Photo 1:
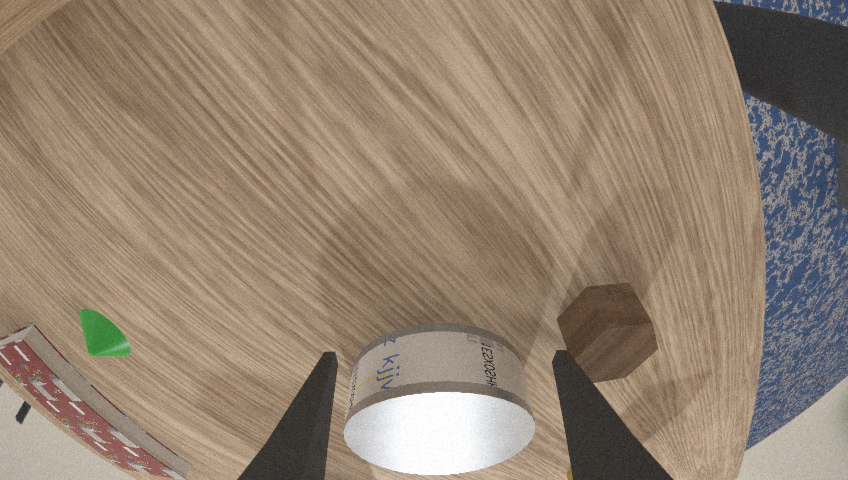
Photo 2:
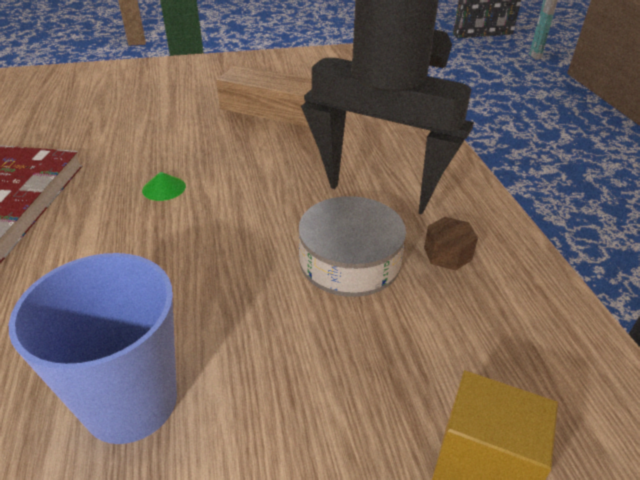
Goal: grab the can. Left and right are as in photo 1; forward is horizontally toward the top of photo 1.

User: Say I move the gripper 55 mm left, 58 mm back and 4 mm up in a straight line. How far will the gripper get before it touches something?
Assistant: About 21 mm
